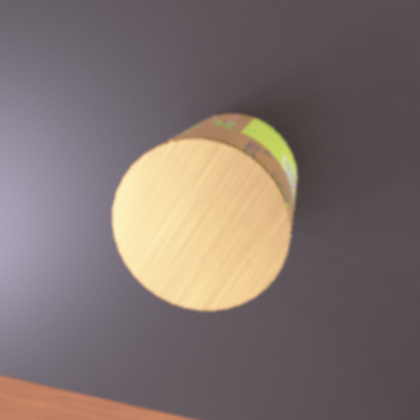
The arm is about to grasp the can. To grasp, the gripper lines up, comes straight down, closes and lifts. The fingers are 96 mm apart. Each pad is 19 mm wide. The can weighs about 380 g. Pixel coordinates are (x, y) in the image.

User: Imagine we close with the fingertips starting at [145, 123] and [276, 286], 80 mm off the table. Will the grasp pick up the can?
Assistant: Yes
